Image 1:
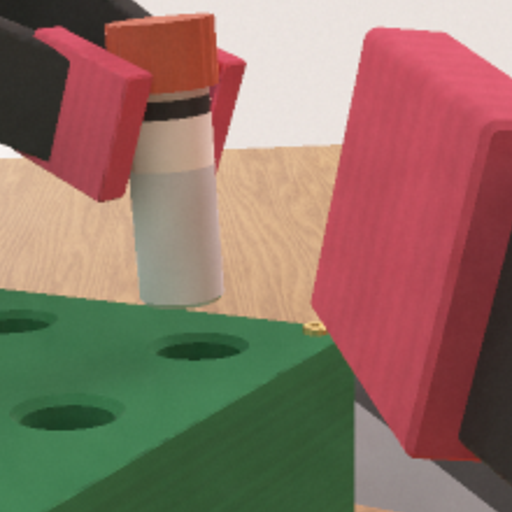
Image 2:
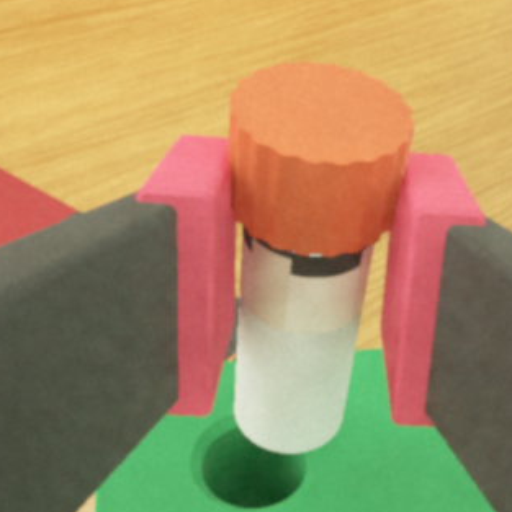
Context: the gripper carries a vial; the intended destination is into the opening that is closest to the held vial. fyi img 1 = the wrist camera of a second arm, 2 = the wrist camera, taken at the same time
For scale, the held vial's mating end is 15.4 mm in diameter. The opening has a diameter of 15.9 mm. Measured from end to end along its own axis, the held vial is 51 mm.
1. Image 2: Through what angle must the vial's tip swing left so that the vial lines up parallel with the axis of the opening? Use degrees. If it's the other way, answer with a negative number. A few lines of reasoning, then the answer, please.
Tip at [288, 413]
50 mm back along its center line: [322, 114]
If it were straight, that would be at [301, 105]
The difference has a component of 21.1 px right
At about 9.65 px/mm, that's 21.1 / 9.65 = 2.2 mm
Its top leans asin(2.2 / 50) = 3° that way, so its tip points left
So: -3

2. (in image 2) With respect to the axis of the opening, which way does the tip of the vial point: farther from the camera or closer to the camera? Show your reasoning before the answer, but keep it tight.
If it were straight, the vial would be seen about 40° from end-on
It's seen about 39° from end-on
Its top leans 40 - 39 = 1° closer to the camera, so its tip points farther from the camera
So: Farther
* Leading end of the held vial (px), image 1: [182, 299]
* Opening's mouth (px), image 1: [197, 345]
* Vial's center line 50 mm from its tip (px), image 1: [159, 23]
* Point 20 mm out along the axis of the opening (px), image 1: [195, 241]
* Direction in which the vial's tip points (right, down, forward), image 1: [0.11, 0.97, 0.23]
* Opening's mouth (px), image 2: [254, 458]
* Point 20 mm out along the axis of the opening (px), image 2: [254, 368]
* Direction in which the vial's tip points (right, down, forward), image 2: [-0.16, 0.69, 0.70]
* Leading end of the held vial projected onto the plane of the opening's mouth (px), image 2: [287, 456]
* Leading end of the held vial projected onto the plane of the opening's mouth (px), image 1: [183, 352]

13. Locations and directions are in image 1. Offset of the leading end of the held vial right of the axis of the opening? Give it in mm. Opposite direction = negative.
-2.6

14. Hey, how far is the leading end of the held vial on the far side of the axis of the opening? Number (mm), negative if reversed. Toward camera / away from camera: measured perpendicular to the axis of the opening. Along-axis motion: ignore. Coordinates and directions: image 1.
-4.1
